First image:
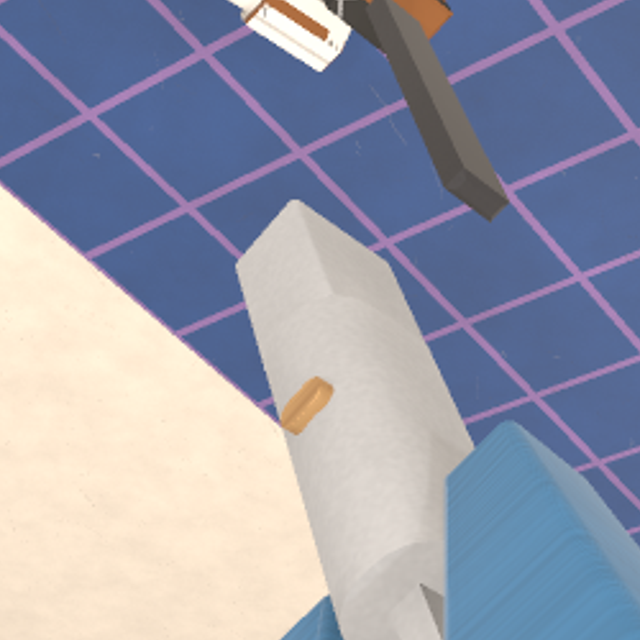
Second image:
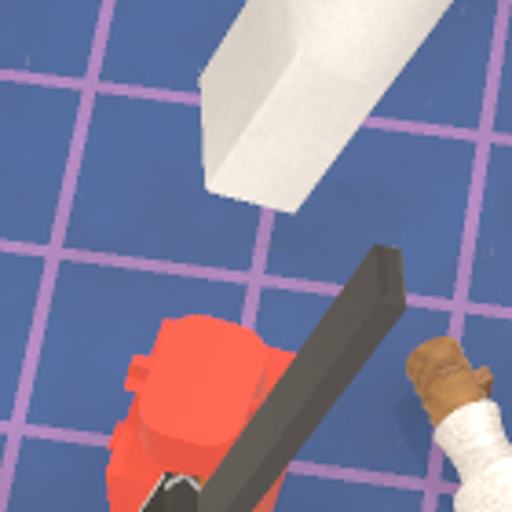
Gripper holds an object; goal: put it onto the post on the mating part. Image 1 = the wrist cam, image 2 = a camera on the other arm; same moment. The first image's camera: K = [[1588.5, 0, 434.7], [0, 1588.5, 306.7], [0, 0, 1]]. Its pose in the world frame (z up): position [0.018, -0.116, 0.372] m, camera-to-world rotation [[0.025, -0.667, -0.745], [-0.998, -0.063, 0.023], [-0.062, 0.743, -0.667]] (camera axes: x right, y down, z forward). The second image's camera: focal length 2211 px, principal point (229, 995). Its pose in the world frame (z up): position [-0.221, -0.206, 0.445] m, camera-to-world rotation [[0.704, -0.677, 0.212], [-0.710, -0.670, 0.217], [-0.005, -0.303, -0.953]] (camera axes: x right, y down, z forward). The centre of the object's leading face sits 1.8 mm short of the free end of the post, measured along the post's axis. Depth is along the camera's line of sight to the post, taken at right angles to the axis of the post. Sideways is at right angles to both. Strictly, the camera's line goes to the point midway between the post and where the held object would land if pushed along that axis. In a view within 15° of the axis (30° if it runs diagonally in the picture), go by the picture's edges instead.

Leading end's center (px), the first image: (313, 265)
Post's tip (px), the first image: (478, 198)
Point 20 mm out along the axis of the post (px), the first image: (522, 290)
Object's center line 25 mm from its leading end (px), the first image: (357, 383)
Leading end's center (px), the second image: (247, 145)
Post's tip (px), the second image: (394, 270)
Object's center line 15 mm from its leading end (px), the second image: (311, 50)
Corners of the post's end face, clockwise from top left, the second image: (385, 246), (399, 249), (403, 295), (388, 292)
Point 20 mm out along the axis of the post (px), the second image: (481, 151)
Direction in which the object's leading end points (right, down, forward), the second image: [-0.42, 0.29, 0.86]
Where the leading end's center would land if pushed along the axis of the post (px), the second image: (240, 156)
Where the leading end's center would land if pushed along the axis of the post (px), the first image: (311, 257)
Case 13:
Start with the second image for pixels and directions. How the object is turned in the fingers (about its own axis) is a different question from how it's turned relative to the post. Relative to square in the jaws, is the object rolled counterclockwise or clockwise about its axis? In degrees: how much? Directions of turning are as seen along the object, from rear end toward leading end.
0.0°
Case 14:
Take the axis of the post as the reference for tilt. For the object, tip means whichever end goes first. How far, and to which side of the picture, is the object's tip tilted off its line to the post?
3.0° to the left
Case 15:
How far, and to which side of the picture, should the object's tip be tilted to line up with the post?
3.0° to the right
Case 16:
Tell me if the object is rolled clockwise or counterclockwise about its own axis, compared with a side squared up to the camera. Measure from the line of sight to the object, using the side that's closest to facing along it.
Counterclockwise
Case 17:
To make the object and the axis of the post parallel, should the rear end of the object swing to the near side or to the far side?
Near side
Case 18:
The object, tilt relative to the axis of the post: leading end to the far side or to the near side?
Near side
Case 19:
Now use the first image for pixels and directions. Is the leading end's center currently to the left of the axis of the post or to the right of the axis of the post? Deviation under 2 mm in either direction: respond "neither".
Left
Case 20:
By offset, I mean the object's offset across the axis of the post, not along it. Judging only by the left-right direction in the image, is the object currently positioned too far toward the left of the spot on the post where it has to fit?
Yes
